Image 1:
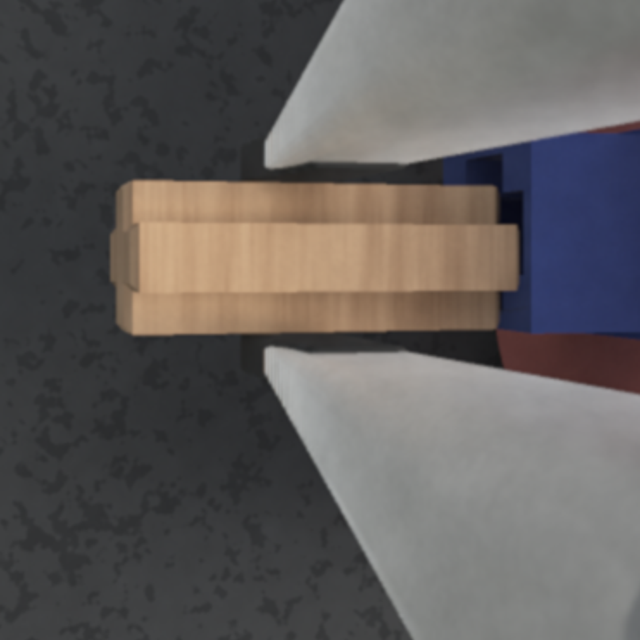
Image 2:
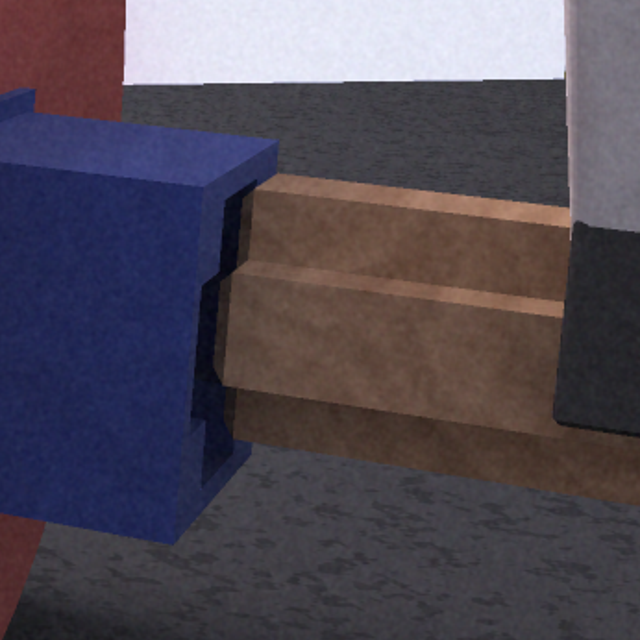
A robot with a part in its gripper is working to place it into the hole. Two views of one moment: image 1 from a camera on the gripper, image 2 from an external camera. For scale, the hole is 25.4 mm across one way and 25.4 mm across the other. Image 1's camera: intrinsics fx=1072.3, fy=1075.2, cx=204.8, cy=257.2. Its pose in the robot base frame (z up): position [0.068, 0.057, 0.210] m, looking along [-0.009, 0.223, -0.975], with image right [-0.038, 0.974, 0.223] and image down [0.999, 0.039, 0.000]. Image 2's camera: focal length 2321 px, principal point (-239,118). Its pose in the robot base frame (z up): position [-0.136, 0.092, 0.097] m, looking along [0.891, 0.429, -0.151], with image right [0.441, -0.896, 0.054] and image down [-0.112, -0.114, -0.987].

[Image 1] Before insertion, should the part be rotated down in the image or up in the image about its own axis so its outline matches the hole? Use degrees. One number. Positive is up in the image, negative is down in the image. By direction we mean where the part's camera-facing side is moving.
0
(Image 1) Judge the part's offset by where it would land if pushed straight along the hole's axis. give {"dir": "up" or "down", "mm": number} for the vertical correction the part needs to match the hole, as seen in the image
{"dir": "up", "mm": 3.8}
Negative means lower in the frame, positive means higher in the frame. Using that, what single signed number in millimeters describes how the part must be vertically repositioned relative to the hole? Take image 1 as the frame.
+3.8 mm
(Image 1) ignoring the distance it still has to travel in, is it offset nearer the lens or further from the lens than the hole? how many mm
nearer the lens, 1.9 mm
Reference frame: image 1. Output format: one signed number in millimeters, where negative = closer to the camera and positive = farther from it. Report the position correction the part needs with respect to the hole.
1.9
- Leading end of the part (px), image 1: (488,257)
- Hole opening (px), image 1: (483,234)
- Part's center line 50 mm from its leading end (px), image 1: (185,257)
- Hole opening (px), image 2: (229,331)
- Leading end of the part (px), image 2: (242,302)
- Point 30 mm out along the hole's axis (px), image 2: (589,384)
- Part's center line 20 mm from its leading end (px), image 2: (474,335)
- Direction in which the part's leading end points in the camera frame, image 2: [-0.91, -0.11, 0.39]
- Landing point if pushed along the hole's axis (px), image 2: (240,302)
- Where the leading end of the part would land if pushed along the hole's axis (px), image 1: (489,257)
